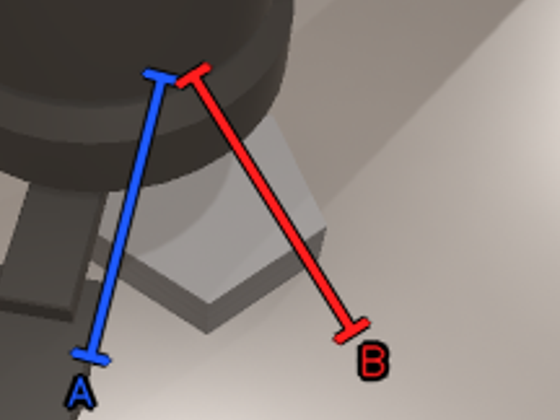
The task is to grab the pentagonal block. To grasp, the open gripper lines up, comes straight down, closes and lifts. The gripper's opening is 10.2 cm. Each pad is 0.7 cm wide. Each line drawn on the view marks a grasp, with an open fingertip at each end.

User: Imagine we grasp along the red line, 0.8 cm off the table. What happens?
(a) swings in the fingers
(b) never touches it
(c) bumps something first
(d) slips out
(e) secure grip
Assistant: e
